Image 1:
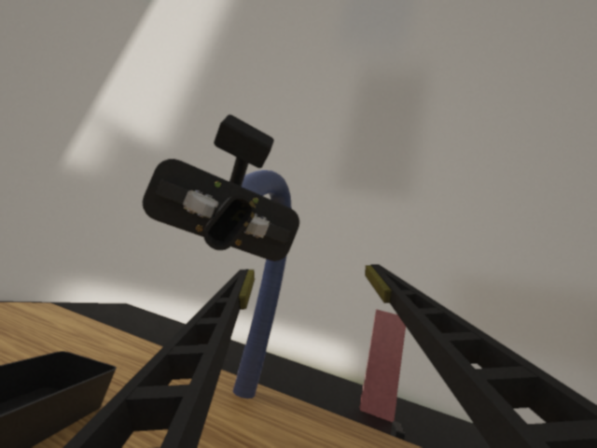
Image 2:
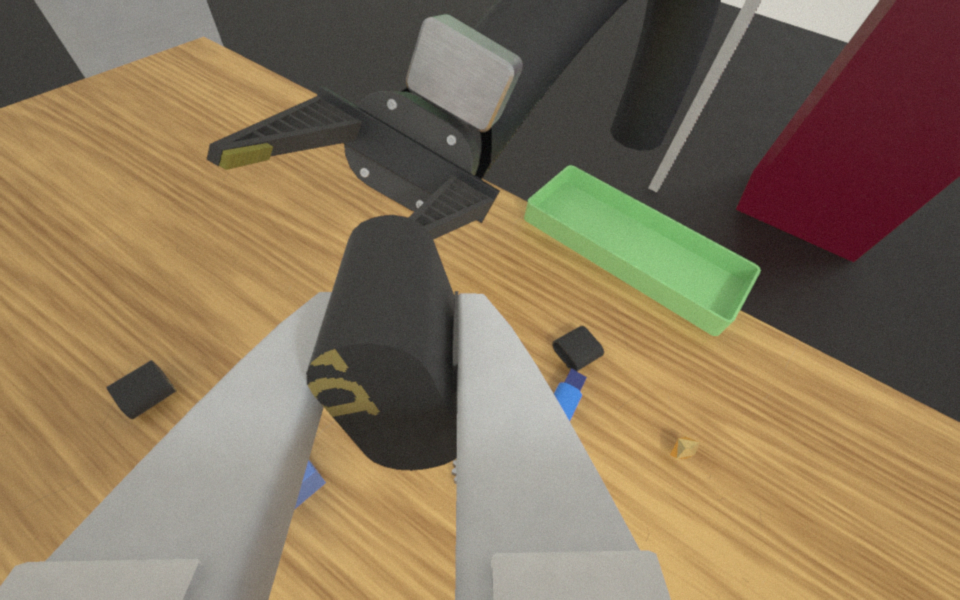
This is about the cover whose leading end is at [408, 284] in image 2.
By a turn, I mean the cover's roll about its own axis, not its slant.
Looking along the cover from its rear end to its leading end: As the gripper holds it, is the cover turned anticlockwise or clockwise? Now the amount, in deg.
Anticlockwise, 16°
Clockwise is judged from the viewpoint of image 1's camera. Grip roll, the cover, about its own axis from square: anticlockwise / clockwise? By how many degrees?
Clockwise, 16°
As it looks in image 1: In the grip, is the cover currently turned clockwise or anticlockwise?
Clockwise
